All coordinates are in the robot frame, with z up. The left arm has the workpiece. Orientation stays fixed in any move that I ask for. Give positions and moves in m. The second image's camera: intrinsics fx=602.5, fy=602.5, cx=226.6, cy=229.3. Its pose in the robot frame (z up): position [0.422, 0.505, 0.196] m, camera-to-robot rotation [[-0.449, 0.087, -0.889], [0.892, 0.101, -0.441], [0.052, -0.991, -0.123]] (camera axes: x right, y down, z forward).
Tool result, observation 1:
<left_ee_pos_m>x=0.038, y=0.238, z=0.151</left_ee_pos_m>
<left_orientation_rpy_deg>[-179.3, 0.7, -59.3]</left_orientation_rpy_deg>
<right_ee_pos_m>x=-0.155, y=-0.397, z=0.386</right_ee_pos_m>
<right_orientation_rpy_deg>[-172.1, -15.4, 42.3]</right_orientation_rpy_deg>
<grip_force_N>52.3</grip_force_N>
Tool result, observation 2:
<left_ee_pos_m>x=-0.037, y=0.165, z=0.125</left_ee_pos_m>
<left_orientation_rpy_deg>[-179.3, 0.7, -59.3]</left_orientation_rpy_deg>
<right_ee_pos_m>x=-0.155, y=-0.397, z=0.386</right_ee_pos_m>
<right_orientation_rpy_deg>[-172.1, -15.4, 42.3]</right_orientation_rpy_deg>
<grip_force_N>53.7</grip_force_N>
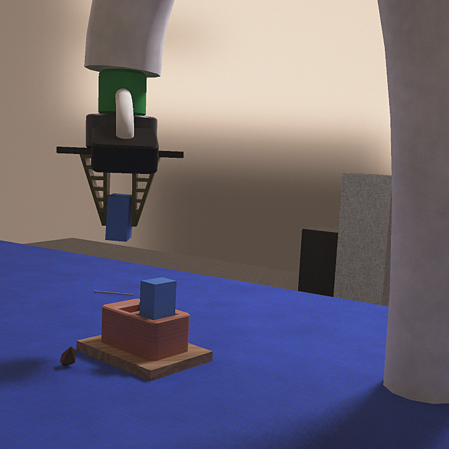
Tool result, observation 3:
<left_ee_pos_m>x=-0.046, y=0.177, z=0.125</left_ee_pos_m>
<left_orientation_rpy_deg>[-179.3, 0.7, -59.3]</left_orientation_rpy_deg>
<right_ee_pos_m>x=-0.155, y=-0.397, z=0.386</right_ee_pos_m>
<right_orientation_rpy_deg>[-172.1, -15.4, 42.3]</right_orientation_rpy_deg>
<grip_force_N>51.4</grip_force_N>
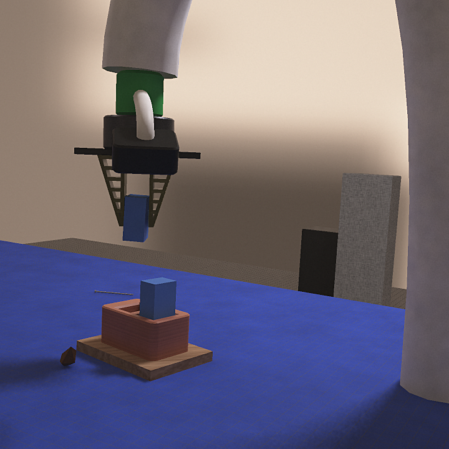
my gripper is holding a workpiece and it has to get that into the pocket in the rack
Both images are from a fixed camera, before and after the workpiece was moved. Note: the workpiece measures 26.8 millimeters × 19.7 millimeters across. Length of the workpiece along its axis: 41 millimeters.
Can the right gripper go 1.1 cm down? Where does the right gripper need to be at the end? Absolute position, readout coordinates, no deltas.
x=-0.155, y=-0.397, z=0.375

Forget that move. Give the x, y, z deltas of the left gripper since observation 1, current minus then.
x=-0.084, y=-0.061, z=-0.026

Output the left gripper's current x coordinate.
-0.046
